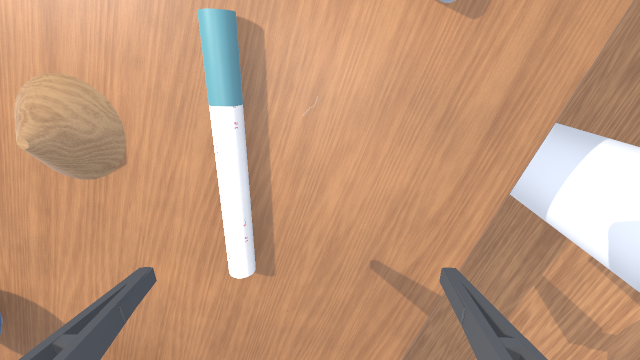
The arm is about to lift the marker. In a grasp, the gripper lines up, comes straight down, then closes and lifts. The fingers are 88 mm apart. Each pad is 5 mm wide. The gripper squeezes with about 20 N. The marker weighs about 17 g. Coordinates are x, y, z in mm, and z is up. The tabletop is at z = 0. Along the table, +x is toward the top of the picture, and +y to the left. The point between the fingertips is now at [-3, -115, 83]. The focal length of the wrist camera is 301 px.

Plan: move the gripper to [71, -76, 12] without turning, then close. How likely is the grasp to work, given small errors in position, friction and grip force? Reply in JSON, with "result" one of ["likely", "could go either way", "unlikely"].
{"result": "could go either way"}

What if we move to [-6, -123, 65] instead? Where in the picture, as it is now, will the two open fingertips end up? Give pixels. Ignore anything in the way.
[203, 247] and [442, 247]

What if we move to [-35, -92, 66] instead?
[138, 307] and [355, 308]

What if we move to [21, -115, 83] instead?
[137, 204] and [453, 203]

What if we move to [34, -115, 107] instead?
[51, 202] and [514, 200]

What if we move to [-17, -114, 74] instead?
[174, 287] and [422, 288]

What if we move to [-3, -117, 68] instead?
[182, 245] and [430, 245]

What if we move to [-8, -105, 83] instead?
[128, 286] and [406, 287]
